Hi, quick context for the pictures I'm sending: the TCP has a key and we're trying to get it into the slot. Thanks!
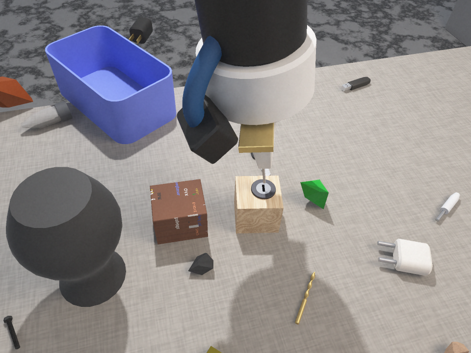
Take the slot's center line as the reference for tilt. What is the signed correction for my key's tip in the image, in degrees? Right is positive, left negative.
-7°
